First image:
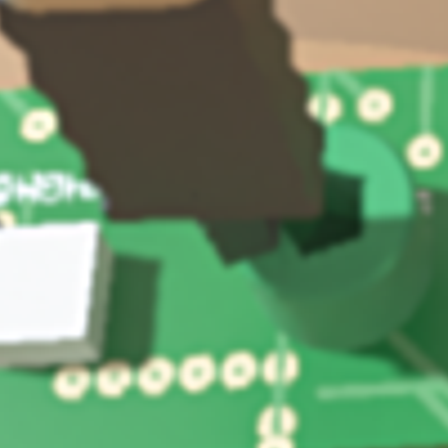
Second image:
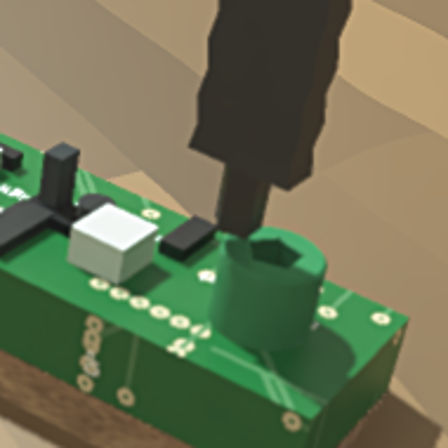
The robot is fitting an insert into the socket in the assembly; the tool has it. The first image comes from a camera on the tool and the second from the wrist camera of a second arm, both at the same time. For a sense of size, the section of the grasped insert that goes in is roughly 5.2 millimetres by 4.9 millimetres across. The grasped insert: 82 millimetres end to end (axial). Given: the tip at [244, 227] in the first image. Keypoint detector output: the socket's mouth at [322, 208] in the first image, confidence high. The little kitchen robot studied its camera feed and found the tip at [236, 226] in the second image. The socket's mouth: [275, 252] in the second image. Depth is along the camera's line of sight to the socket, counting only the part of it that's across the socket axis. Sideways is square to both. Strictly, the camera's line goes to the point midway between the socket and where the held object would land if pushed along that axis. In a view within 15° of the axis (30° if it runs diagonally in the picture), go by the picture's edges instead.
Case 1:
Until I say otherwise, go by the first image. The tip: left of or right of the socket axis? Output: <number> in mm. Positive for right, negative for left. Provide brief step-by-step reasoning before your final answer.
Tip at [244, 227], socket at [322, 208]
Gap along the axis ≈ 2.0 mm
Pushed straight in, it lands at [250, 239]
Its miss has a component of 78.5 px left
Scale that way ≈ 17.21 px/mm
Offset = 78.5 / 17.21 = 4.6 mm
=> -4.6

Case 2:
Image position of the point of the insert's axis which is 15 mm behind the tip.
[195, 122]

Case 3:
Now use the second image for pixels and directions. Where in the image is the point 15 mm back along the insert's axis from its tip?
[263, 97]

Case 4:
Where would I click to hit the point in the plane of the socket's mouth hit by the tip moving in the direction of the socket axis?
[232, 242]
